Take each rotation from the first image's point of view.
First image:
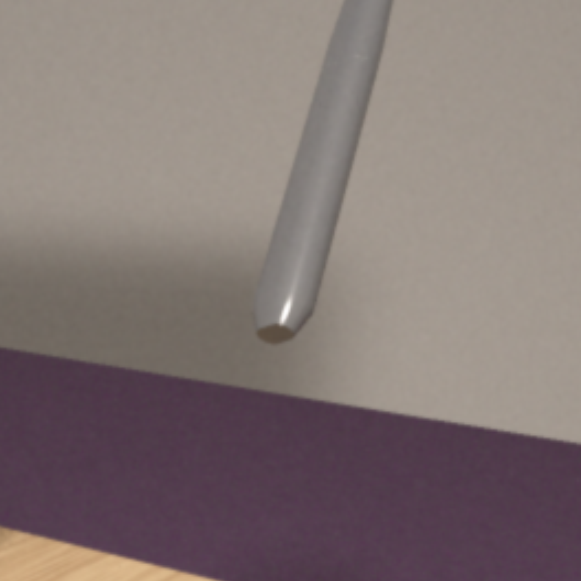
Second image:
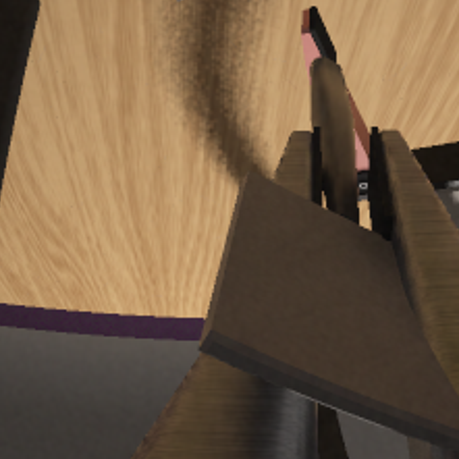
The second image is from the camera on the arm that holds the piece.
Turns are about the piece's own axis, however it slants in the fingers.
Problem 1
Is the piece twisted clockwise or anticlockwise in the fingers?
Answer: anticlockwise

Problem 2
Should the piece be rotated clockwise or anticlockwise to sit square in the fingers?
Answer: clockwise
